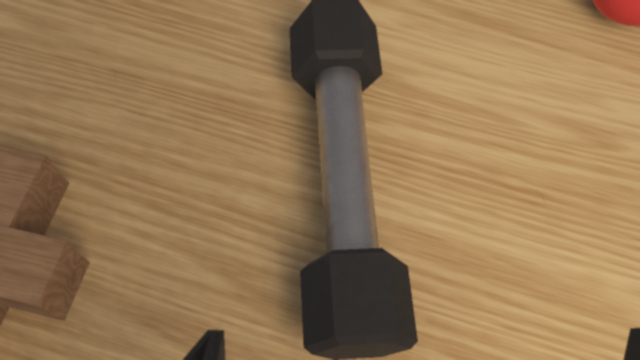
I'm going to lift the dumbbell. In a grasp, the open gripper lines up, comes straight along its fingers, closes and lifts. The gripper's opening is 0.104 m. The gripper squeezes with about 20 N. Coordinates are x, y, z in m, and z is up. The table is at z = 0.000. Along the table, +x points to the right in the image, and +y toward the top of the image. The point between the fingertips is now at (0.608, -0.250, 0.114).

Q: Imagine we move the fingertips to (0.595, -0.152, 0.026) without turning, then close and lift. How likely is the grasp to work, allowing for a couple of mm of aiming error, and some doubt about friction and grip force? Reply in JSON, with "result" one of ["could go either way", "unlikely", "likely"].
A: {"result": "could go either way"}

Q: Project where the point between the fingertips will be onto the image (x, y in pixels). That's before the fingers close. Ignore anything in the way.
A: (345, 169)
